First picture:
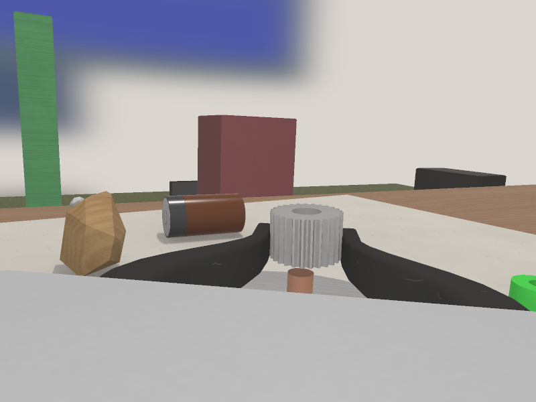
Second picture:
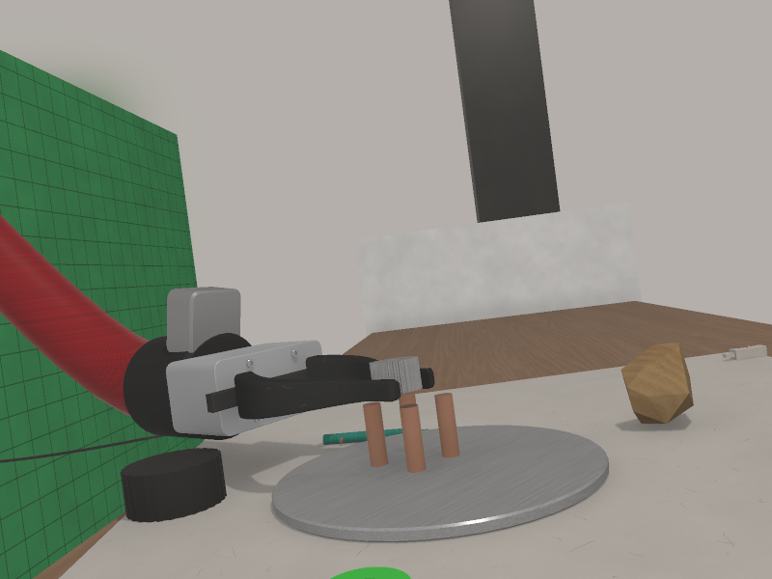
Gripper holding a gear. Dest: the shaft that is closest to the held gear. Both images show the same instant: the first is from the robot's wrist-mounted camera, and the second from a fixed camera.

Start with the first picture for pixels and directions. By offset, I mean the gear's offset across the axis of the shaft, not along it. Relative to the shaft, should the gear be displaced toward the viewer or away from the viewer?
Away from the viewer
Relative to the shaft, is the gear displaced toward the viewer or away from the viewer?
Toward the viewer
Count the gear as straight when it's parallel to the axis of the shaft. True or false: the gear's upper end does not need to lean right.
false
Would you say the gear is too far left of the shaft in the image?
No
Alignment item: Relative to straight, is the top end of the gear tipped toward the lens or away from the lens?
The top end is tipped 2° toward the lens.
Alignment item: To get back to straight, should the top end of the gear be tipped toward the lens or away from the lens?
The top end should be tipped 2° away from the lens.
